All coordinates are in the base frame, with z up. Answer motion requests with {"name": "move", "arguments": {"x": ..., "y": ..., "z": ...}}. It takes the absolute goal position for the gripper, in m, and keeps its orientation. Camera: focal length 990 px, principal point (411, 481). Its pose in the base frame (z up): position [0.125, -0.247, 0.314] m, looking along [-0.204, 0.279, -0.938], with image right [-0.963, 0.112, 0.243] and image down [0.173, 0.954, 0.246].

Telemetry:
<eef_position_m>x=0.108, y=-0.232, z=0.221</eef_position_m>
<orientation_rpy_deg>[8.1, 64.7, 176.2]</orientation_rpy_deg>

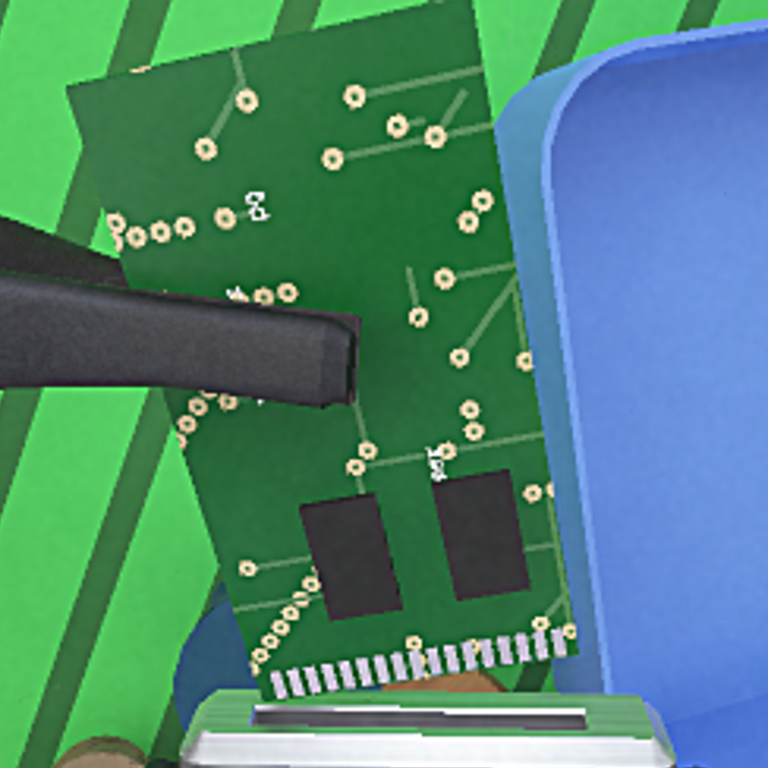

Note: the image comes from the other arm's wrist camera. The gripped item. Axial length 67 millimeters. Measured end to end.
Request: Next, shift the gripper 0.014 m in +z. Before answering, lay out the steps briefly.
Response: Now at x=0.108, y=-0.232, z=0.221
Move by x=0.000, y=0.000, z=0.014
x: 0.108 + 0.000 = 0.108
y: -0.232 + 0.000 = -0.232
z: 0.221 + 0.014 = 0.235
So: {"name": "move", "arguments": {"x": 0.108, "y": -0.232, "z": 0.235}}
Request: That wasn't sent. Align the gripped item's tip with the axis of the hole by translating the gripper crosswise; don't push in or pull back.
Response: {"name": "move", "arguments": {"x": 0.108, "y": -0.232, "z": 0.221}}
